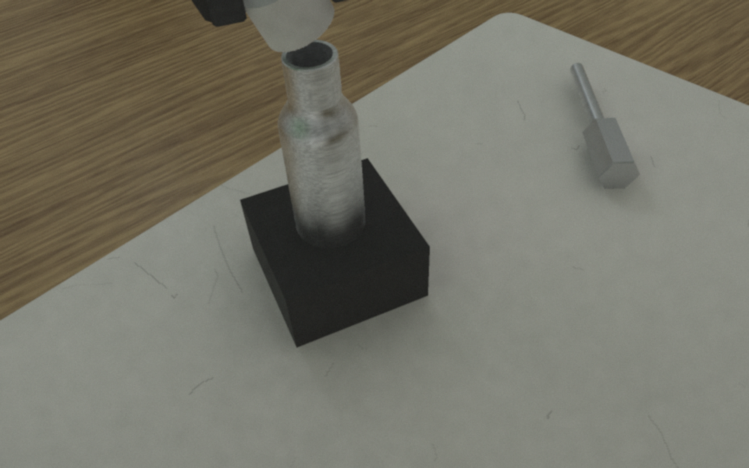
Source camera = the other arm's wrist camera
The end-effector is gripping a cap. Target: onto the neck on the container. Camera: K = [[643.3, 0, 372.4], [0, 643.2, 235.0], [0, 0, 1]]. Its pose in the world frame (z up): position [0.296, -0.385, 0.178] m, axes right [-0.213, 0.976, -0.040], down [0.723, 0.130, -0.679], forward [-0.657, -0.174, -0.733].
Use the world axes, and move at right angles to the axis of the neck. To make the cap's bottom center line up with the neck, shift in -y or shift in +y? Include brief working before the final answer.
Move right ≈ 1.1 mm, along [-0.35, 0.94, 0.00]
Move away from the camera ≈ -1.1 mm, along [-0.94, -0.35, 0.00]
y: 1.1 × 0.94 + -1.1 × -0.35 = 1.4 mm
Final answer: +y
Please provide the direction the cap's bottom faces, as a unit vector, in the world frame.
[-0.17, 0.33, -0.93]
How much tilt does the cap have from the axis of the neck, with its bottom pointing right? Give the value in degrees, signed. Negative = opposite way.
22
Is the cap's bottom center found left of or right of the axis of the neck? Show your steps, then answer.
Bottom at [301, 26], neck at [309, 54]
Gap along the axis ≈ 6.5 mm
Pushed straight on, it lands at [304, 52]
Its miss has a component of 4.7 px left
Scale that way ≈ 4.35 px/mm
Offset = 4.7 / 4.35 = 1.1 mm
Final answer: Left
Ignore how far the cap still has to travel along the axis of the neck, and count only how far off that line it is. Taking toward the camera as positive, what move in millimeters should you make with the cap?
1.1 mm
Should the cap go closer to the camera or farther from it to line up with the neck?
Closer
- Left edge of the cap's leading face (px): [268, 42]
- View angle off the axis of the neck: 59°
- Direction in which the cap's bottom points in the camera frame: [0.39, 0.55, 0.74]
